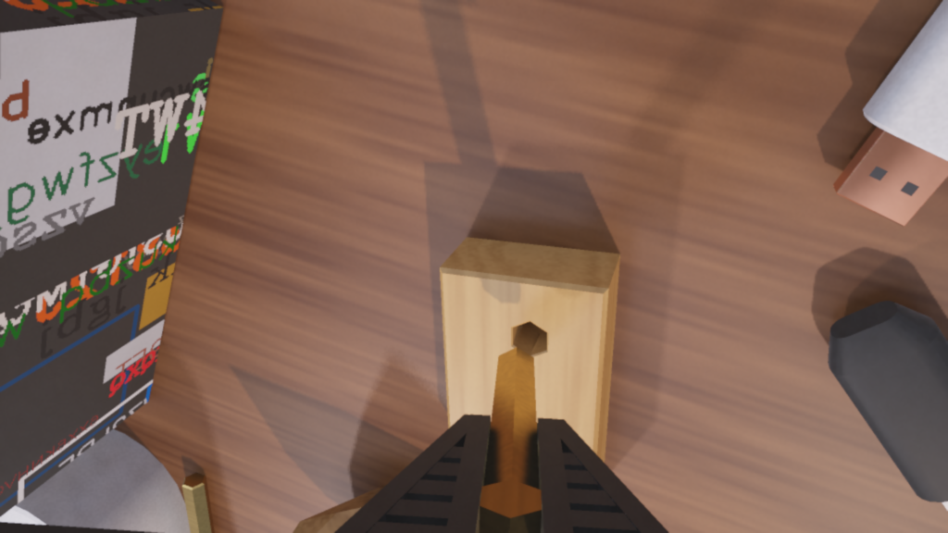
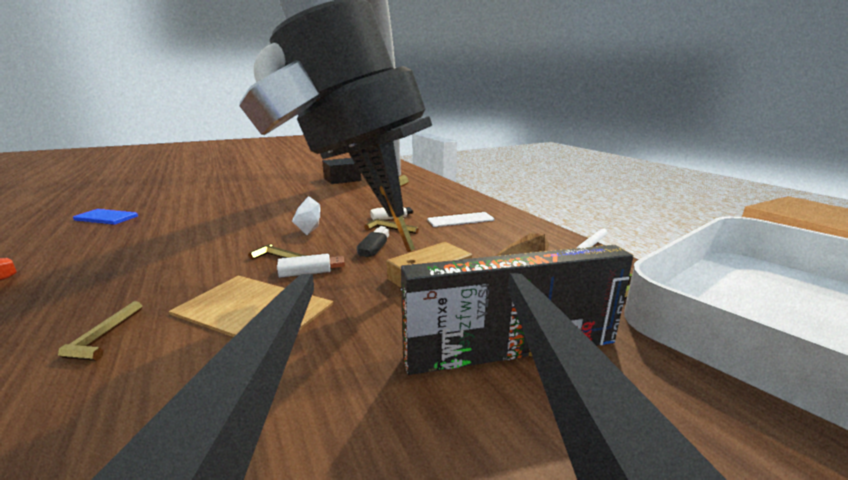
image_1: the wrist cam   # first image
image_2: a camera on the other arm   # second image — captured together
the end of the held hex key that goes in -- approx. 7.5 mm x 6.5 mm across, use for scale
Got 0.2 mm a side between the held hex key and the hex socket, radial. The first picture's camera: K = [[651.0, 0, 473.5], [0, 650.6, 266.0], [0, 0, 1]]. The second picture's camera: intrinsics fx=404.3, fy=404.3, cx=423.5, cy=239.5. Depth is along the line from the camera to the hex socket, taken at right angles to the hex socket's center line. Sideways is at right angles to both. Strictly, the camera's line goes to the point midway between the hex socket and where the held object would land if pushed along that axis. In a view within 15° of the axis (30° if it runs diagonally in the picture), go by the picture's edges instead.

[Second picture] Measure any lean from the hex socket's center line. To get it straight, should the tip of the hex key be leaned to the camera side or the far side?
Lean it 4° to the far side.

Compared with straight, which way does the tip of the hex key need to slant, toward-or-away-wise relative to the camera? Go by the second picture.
Away from the camera

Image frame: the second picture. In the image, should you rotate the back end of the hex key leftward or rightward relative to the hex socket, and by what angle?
Rightward, 20°

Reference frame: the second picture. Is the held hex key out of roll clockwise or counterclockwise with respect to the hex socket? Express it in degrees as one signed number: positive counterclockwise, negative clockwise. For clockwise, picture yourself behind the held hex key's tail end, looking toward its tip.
0

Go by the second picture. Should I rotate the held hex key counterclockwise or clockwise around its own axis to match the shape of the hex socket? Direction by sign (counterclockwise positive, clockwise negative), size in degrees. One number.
0
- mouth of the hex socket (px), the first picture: (529,339)
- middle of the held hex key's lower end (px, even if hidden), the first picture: (515,365)
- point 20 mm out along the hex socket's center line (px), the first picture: (499,399)
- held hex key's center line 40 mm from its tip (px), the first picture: (511,480)
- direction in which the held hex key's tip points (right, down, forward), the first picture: [0.08, -0.21, 0.98]
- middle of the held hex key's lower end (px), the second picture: (411,250)
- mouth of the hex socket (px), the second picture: (411,261)
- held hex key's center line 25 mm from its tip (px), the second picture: (399,220)
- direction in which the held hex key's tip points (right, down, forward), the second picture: [0.34, 0.89, 0.31]
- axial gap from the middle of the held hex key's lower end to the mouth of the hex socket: 9.4 mm
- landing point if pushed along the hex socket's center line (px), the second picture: (411,261)
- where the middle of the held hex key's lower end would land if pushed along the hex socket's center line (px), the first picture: (528,339)
